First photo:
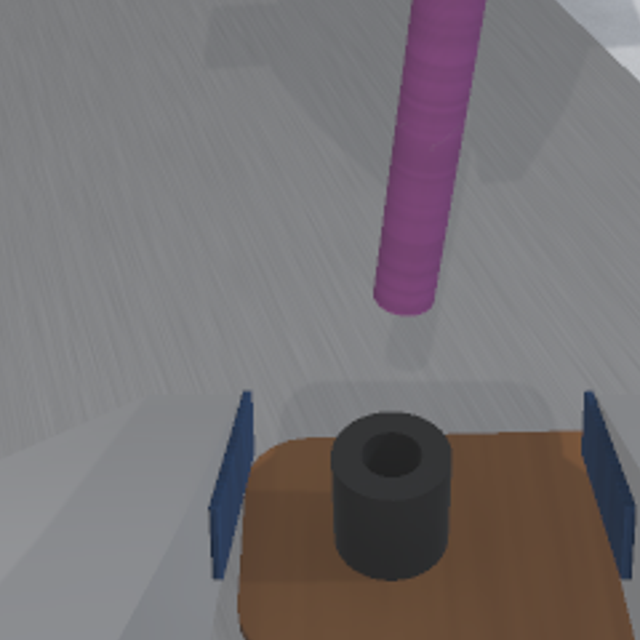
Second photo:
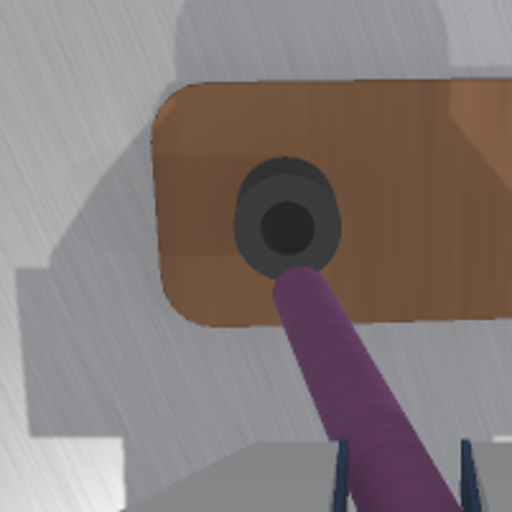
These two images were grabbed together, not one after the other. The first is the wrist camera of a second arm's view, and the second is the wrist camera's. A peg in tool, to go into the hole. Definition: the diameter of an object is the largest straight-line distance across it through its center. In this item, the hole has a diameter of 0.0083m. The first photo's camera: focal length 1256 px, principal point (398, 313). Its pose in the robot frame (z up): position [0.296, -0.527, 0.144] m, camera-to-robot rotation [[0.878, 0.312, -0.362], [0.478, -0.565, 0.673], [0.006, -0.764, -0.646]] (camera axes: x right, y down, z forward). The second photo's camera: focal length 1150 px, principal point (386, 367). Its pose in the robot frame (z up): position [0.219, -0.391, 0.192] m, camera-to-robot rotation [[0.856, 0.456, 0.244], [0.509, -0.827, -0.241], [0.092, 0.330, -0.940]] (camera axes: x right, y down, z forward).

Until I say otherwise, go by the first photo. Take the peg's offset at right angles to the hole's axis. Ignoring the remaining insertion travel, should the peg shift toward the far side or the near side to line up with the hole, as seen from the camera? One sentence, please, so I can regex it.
It should shift toward the far side.
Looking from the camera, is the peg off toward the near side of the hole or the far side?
Near side
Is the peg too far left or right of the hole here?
right
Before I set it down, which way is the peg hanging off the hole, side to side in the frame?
Right
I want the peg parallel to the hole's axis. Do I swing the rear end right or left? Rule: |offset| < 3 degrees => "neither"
left
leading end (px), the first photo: (403, 296)
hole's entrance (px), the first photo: (391, 454)
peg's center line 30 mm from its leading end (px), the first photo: (437, 73)
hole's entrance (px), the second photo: (287, 228)
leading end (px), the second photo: (300, 294)
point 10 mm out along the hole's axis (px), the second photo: (288, 243)
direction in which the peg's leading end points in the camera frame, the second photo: [-0.20, -0.32, 0.92]
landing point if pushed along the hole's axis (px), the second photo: (296, 242)
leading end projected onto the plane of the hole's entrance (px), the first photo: (401, 465)
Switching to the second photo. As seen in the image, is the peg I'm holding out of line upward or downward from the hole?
downward
